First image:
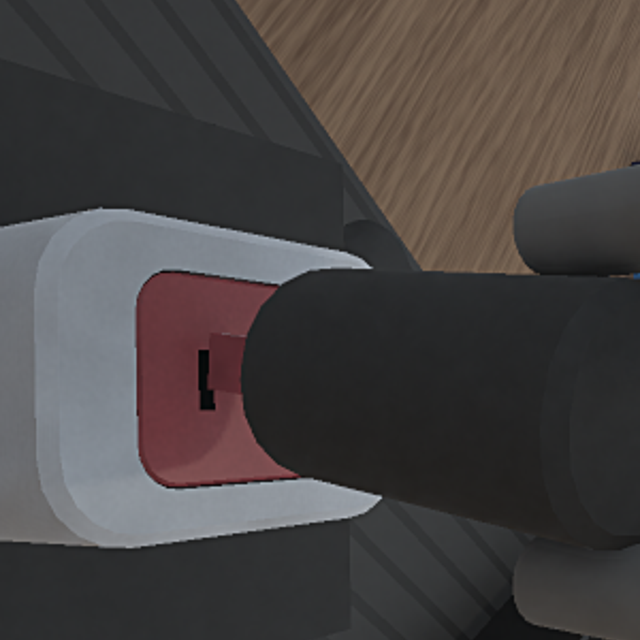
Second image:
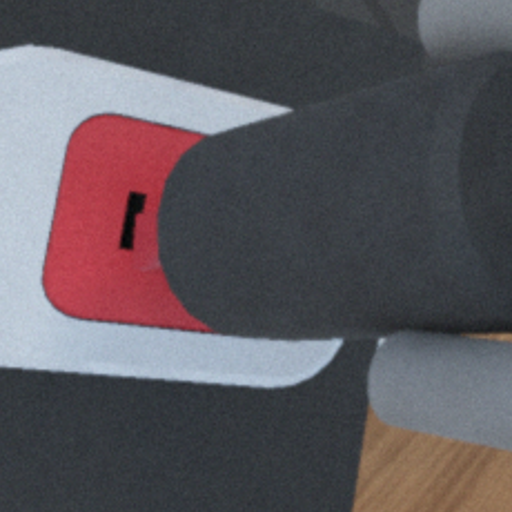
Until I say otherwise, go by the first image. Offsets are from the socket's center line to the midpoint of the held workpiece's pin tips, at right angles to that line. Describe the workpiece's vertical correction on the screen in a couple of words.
Move it down
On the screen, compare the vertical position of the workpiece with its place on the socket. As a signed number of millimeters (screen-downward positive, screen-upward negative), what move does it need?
+2 mm
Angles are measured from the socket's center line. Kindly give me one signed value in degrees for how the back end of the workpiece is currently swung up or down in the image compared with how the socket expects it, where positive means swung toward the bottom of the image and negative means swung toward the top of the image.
+7°
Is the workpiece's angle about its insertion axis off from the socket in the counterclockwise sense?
Yes.
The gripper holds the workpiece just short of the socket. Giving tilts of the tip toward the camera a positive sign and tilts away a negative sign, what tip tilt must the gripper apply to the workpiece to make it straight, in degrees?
+10°
